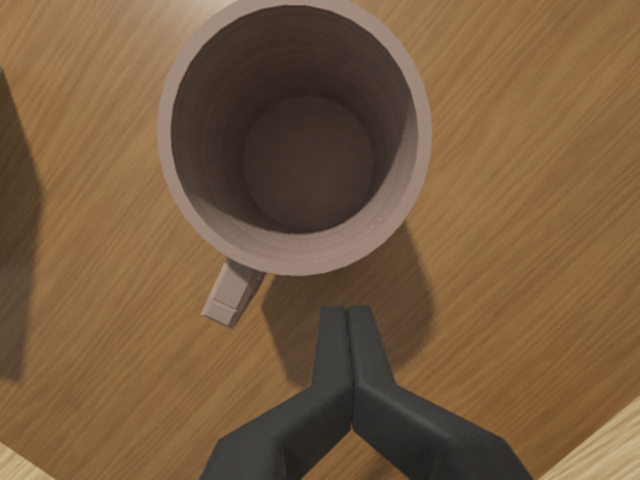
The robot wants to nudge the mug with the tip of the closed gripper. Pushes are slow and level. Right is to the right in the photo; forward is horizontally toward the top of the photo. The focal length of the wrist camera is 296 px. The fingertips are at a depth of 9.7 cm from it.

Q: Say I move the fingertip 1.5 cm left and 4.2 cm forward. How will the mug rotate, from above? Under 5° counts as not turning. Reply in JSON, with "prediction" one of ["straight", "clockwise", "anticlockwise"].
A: {"prediction": "straight"}
